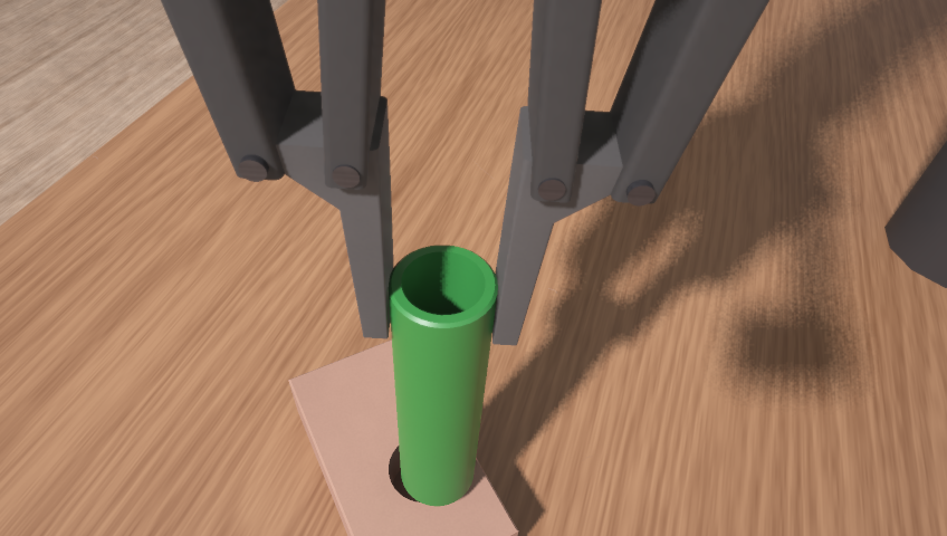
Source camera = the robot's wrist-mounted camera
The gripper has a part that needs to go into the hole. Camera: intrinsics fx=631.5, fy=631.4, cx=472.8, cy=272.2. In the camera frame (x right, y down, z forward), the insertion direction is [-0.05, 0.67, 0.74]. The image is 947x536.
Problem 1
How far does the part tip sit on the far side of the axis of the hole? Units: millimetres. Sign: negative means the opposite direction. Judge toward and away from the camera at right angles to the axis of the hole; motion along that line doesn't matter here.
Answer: -3.5
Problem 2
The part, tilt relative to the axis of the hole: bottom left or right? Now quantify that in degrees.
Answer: 0°
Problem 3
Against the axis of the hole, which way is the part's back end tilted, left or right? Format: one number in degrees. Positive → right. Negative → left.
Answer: 0
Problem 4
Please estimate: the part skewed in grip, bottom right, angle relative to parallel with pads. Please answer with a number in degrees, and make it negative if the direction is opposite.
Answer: 1
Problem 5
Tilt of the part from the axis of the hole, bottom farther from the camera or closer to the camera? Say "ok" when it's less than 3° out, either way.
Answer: ok
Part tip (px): (437,470)
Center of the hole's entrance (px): (424,467)
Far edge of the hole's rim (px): (425,434)
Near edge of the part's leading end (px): (437,506)
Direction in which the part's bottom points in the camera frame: [-0.06, 0.67, 0.74]
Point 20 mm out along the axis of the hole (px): (424,438)
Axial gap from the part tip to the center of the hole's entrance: 5.0 mm
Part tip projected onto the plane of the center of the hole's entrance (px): (437,476)
